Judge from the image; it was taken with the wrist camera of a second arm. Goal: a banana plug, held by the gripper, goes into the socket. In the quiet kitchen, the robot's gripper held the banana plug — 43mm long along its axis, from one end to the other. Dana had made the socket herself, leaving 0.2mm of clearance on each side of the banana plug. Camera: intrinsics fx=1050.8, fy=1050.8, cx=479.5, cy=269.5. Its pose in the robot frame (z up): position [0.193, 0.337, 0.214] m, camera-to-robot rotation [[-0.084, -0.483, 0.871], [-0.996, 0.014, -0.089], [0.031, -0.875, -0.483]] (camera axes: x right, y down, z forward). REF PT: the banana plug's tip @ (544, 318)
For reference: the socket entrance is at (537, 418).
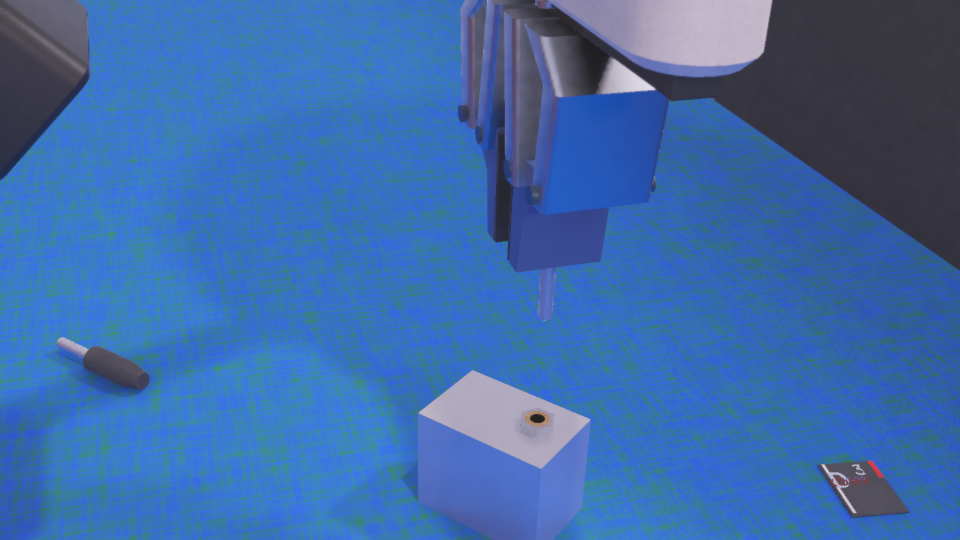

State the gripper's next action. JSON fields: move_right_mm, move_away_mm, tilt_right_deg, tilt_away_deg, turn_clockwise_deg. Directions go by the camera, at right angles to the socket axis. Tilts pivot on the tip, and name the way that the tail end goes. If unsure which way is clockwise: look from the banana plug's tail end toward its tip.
{"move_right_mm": 0.0, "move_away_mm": 0.1, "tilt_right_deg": 0, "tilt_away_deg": 0, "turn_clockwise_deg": 0}
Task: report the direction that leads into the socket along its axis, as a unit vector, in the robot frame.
[0.00, 0.00, -1.00]
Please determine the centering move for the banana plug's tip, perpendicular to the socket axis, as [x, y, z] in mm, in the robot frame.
[0.1, 0.0, 0.0]
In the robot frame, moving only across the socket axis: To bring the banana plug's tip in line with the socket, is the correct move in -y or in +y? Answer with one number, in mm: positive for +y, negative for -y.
0.0
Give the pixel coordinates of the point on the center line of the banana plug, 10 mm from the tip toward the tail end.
(546, 285)
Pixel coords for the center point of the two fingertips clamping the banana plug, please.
(542, 245)
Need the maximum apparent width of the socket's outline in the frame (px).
15 px
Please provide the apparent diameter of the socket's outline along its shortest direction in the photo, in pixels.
9 px
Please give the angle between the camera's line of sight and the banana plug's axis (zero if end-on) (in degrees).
59°
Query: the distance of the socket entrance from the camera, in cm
29.9 cm
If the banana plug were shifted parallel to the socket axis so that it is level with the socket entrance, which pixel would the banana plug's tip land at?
(537, 418)
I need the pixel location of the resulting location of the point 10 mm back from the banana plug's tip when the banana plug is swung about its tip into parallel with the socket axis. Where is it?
(547, 285)
